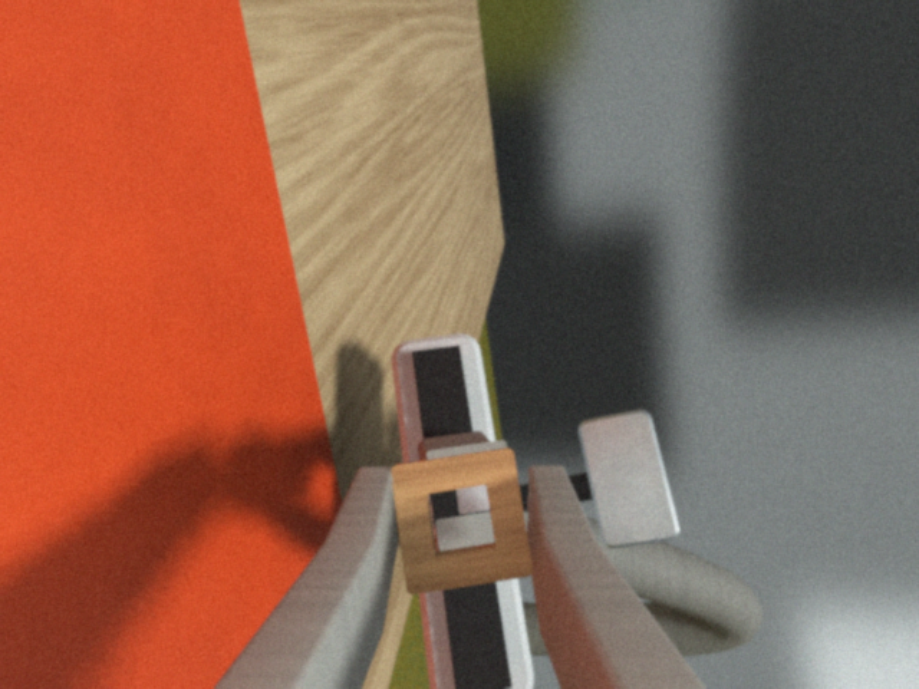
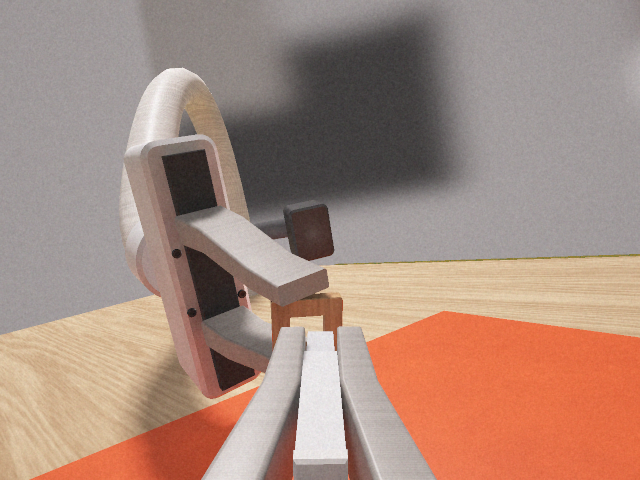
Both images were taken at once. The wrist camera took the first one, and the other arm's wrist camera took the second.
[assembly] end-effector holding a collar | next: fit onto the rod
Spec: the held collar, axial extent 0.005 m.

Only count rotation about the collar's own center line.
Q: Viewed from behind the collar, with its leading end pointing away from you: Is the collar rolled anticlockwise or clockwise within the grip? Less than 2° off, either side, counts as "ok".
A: anticlockwise

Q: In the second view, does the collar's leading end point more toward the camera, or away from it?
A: toward
